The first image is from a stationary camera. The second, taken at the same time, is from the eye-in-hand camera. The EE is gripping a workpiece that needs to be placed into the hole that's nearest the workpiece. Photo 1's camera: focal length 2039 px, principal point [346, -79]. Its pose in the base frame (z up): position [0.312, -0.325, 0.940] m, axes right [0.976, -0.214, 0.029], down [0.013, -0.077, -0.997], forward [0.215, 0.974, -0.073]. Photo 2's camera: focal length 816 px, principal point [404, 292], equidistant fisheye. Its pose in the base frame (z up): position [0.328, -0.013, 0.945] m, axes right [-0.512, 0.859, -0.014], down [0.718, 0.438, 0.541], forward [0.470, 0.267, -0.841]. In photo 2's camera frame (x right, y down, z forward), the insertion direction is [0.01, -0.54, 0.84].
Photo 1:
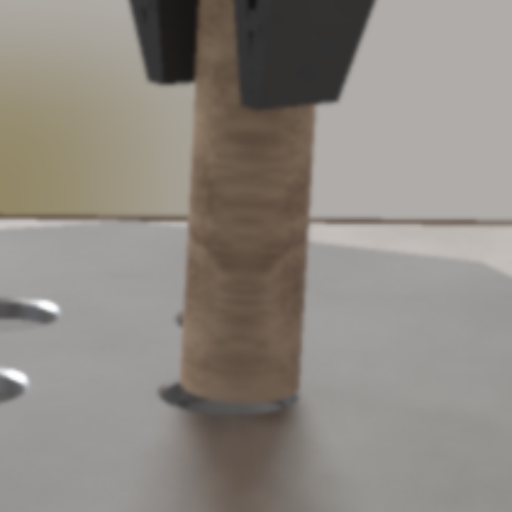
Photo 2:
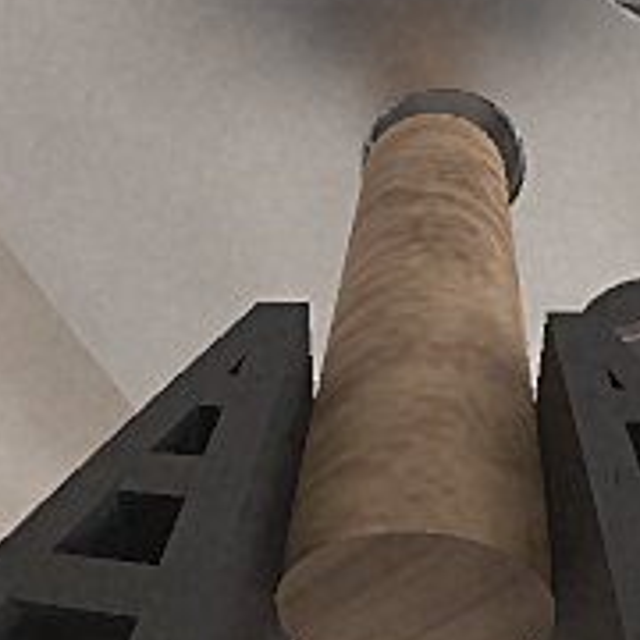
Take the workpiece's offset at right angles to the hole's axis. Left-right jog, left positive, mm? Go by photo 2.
-1.4 mm
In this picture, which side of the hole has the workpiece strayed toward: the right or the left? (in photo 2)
It has strayed toward the left.
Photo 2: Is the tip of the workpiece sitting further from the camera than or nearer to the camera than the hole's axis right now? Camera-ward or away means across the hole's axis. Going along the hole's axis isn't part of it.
further
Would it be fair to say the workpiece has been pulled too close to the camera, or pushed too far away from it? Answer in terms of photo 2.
pushed
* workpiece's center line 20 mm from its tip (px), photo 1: [246, 269]
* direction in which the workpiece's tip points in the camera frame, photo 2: [0.05, -0.55, 0.84]
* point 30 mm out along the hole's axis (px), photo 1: [233, 221]
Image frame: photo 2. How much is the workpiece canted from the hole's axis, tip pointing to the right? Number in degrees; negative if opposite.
2
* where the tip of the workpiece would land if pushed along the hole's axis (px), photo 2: [434, 174]
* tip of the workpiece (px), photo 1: [239, 383]
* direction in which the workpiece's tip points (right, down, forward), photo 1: [-0.06, 0.99, 0.09]
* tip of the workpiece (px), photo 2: [434, 178]
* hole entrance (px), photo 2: [443, 166]
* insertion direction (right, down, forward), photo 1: [-0.03, 1.00, 0.07]
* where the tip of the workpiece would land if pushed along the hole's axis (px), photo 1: [239, 392]
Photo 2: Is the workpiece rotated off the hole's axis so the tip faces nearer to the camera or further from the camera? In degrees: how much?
0 degrees
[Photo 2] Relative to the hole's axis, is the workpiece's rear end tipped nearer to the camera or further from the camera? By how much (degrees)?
0 degrees
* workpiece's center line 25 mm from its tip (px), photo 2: [431, 266]
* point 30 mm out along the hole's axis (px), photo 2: [450, 271]
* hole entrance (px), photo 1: [229, 392]
